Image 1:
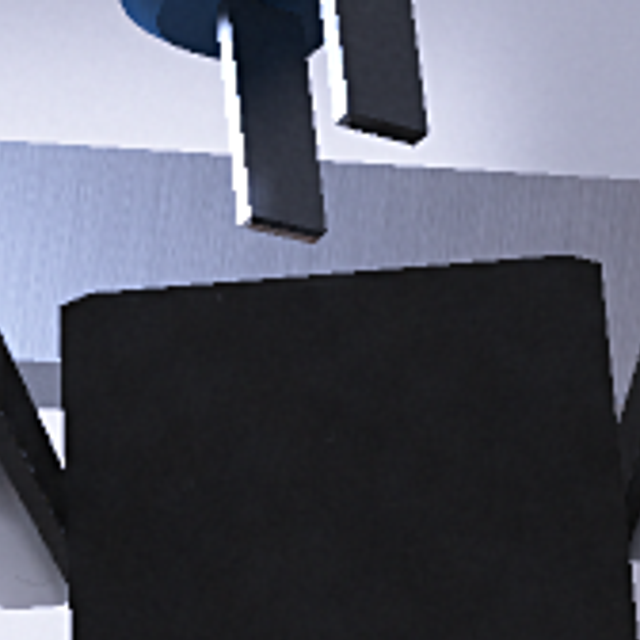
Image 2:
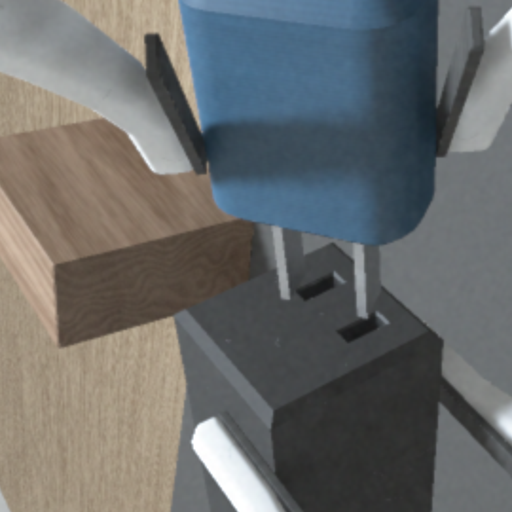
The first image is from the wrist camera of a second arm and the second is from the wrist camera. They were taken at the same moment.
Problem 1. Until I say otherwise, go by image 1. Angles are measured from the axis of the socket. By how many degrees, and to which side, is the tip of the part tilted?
2.3° to the right
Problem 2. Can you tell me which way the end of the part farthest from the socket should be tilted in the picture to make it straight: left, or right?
Right
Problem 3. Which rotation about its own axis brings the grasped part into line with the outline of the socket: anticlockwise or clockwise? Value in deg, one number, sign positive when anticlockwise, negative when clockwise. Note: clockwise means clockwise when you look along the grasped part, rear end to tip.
-33.7
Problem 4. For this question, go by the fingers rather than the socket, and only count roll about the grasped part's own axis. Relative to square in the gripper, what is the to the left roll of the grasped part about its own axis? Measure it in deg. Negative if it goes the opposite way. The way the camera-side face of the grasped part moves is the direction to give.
+24.5
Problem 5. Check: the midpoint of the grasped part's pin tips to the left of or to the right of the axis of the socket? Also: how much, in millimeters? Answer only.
6 mm left
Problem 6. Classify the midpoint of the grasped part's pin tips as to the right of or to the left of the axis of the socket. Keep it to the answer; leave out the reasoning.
Left
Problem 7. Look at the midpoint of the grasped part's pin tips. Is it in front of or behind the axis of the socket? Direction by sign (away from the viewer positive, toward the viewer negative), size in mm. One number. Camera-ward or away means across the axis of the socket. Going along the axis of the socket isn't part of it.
-7
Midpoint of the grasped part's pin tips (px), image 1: (331, 185)
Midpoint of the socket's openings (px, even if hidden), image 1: (432, 366)
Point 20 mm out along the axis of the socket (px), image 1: (412, 108)
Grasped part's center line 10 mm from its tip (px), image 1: (316, 54)
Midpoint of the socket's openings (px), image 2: (340, 306)
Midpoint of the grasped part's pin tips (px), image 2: (331, 296)
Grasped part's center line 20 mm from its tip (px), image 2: (322, 193)
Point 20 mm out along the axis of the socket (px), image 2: (337, 211)
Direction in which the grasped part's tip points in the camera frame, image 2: [0.10, 0.69, 0.71]
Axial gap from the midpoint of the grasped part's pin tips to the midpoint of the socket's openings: 10 mm
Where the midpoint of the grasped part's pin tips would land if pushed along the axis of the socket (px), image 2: (332, 343)
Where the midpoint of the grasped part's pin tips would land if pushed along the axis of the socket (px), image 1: (341, 326)
